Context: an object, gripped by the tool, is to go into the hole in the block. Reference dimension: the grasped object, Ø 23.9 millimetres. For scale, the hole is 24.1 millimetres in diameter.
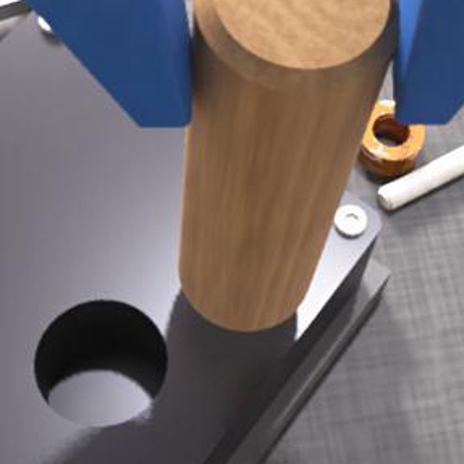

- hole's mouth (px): (101, 361)
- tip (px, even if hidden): (244, 271)
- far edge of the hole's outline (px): (99, 299)
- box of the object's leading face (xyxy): [189, 221, 299, 323]
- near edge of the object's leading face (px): (249, 324)
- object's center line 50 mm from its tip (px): (272, 138)
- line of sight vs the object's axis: 22°
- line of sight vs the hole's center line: 18°
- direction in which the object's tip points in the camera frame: [-0.13, 0.42, 0.90]
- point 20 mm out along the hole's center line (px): (92, 325)
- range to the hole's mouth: 21.1 cm
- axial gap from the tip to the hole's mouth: 13.3 mm
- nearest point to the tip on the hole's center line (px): (95, 338)
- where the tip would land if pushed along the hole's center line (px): (242, 297)
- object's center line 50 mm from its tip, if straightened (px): (259, 136)
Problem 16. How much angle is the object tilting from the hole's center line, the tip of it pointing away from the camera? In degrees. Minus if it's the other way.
1
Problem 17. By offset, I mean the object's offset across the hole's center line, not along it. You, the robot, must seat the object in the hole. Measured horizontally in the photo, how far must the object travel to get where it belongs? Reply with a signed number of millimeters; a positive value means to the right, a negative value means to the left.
-26.5 mm
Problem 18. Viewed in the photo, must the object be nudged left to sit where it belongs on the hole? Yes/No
Yes
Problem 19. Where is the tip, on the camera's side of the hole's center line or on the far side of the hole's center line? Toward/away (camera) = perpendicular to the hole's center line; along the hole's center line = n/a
far side
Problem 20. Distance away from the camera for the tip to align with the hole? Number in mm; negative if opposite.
-10.7
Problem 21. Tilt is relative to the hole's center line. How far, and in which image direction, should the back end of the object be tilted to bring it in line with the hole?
2° to the left
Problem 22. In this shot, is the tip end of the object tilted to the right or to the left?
It's tilted to the left.
